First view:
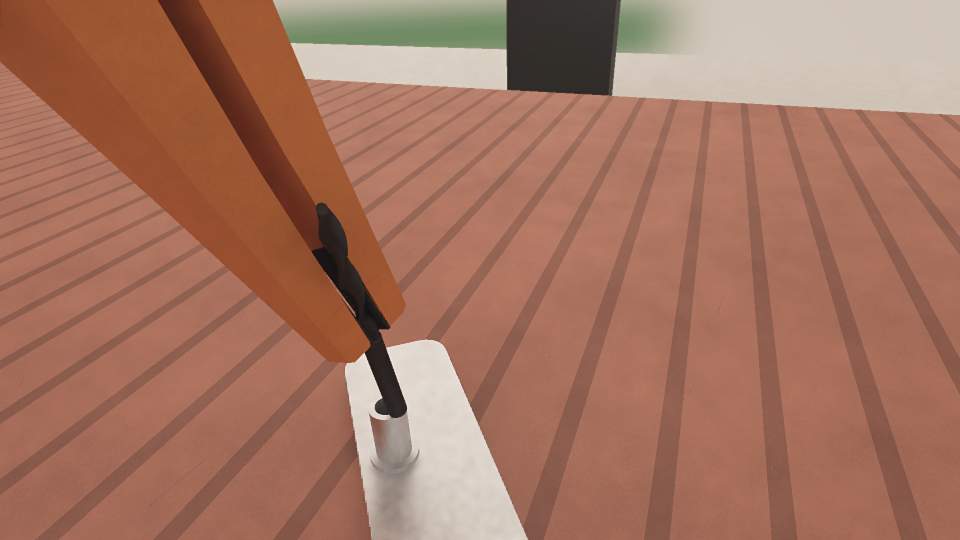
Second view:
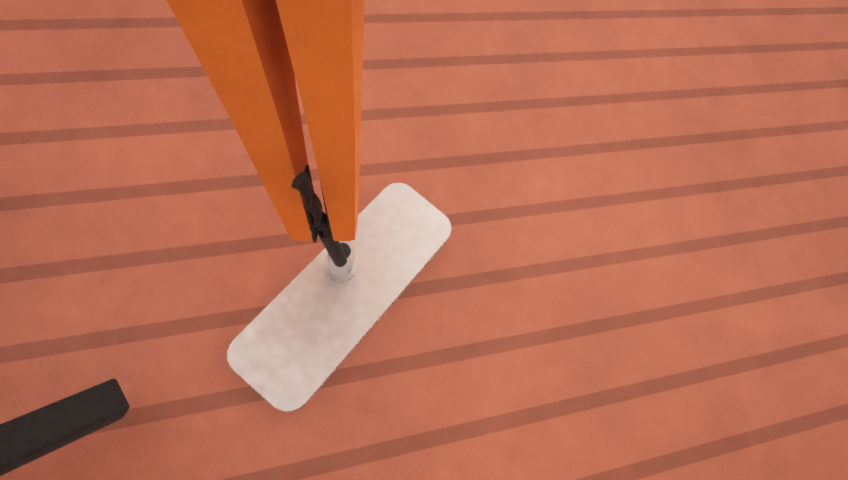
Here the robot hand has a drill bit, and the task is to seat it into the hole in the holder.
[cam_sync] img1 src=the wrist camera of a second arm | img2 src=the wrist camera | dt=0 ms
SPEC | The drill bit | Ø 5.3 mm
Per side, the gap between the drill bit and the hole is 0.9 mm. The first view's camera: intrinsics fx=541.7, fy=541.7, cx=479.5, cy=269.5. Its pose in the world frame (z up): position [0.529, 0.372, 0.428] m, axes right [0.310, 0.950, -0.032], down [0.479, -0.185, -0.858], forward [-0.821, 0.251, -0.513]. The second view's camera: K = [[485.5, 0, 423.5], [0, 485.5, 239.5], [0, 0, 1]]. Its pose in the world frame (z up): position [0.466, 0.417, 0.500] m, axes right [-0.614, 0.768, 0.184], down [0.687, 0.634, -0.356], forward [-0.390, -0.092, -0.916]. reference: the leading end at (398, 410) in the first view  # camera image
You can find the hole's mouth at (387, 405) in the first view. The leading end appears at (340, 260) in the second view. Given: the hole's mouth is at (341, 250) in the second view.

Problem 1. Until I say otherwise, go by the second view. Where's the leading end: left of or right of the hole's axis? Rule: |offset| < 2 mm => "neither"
neither

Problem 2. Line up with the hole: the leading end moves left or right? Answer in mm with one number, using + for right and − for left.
0.2

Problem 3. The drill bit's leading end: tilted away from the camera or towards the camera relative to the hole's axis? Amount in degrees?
away, 0.4 deg

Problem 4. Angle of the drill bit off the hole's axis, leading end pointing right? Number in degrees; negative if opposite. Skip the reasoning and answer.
10.6

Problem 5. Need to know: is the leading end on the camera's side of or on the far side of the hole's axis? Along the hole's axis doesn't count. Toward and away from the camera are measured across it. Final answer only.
camera's side
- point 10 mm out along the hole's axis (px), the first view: (382, 378)
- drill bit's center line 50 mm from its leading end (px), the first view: (346, 272)
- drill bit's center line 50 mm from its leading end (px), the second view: (312, 206)
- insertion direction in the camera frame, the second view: [-0.18, 0.36, 0.92]
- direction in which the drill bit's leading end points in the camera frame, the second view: [0.00, 0.36, 0.93]
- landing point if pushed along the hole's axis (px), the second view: (340, 261)
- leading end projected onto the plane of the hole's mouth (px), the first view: (398, 412)

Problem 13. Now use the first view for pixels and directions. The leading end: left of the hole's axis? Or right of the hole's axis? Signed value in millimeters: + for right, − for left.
2.7

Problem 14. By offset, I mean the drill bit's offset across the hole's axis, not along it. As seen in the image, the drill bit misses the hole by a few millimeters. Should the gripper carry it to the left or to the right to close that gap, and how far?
To the left, 2.7 mm
